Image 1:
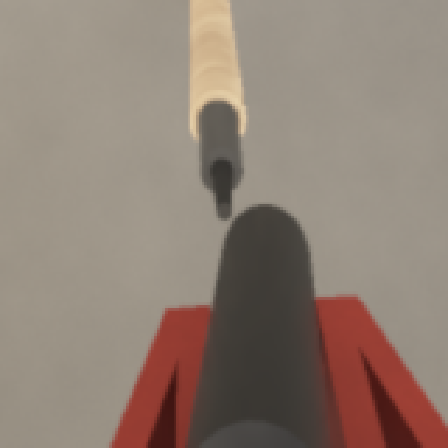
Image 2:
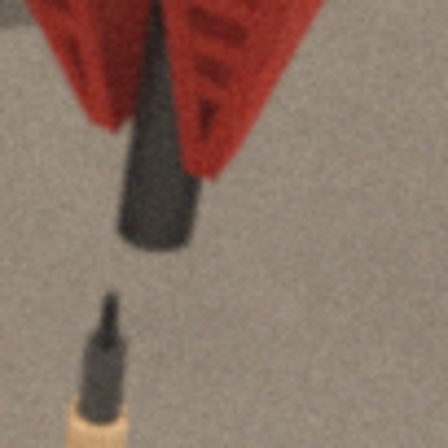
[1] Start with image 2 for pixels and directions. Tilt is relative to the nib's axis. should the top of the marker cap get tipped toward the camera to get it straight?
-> yes
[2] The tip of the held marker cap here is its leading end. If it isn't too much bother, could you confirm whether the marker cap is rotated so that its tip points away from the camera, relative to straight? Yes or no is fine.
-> No
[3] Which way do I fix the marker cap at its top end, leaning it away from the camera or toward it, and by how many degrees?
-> Toward the camera, 14°
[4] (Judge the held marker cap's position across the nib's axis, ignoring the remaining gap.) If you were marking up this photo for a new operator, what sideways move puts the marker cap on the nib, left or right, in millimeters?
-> Left, 4.2 mm
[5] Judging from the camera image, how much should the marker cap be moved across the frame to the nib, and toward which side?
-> 4.2 mm toward the left
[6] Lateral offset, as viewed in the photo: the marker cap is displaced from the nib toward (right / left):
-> Right
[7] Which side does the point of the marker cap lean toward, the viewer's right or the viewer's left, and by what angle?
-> The viewer's left, 2°
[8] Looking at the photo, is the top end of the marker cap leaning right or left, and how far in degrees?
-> Right, 2°
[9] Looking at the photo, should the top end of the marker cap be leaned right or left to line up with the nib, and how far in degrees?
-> Left, 2°
